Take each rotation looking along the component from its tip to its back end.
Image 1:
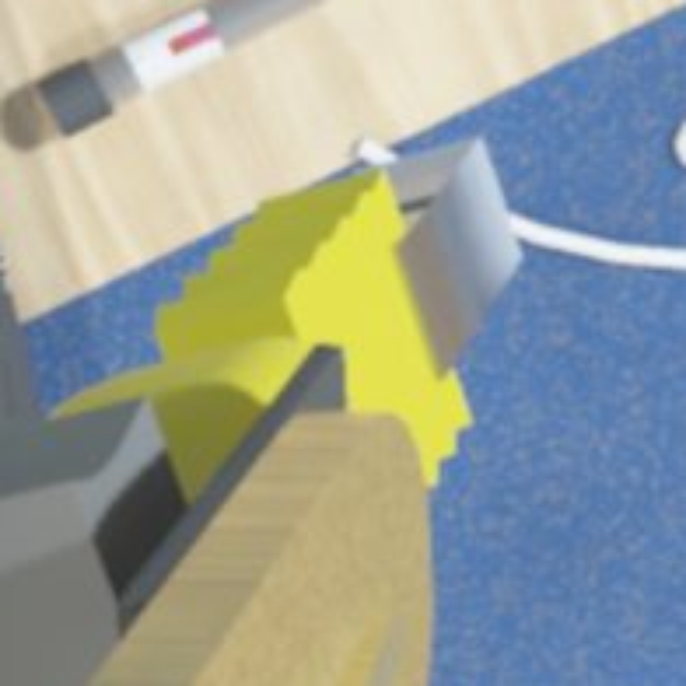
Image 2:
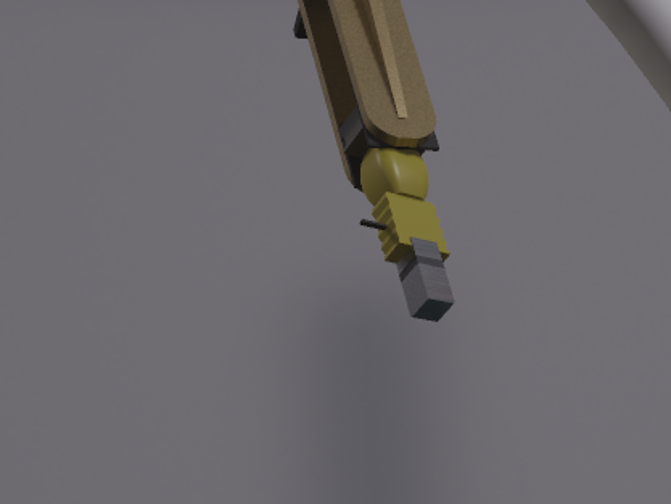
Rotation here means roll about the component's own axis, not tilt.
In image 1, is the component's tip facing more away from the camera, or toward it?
away

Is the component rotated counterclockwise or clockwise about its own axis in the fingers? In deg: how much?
16 degrees clockwise

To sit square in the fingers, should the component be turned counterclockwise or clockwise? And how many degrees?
16 degrees counterclockwise
